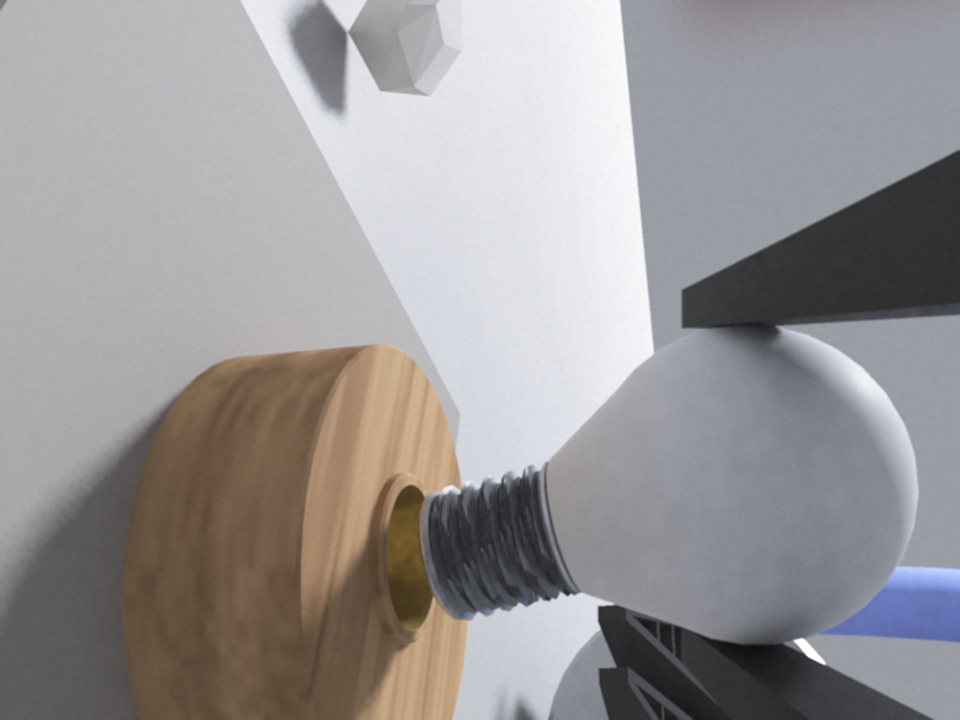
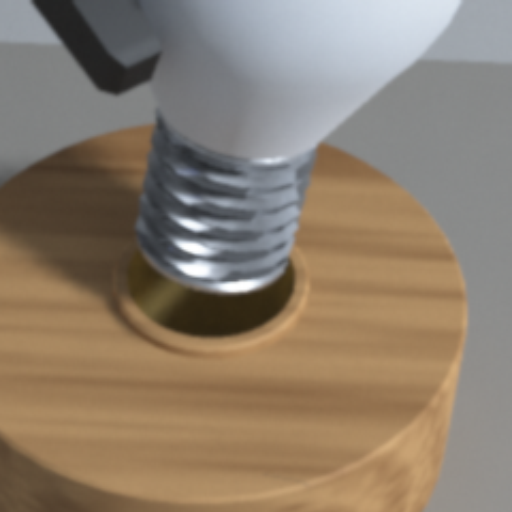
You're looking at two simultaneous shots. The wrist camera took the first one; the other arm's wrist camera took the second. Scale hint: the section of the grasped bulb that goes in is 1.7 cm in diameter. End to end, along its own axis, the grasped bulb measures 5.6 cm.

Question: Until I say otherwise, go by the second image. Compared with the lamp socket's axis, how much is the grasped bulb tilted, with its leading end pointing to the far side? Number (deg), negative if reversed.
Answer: -7
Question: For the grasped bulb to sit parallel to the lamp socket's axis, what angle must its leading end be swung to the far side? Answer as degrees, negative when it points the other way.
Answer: 7
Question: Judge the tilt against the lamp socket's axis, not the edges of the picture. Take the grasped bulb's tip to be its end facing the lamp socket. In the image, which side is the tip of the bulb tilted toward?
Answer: Left
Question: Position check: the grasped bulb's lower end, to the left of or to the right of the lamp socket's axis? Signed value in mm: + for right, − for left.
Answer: 0.0
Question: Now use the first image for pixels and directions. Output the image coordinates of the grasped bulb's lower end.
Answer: (444, 556)
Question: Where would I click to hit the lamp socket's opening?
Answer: (413, 556)
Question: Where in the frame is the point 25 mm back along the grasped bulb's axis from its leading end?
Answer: (634, 508)
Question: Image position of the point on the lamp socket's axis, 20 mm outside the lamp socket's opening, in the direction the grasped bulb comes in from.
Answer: (566, 552)
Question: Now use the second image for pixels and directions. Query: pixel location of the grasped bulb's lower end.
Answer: (211, 248)
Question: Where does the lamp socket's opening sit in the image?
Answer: (211, 276)
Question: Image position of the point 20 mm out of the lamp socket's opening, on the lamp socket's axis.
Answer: (213, 130)
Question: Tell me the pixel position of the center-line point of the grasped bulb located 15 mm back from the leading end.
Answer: (237, 127)
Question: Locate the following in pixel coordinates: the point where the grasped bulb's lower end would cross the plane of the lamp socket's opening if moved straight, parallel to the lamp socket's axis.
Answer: (211, 276)
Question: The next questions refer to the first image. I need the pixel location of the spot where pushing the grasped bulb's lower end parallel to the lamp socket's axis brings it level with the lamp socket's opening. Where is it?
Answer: (413, 556)
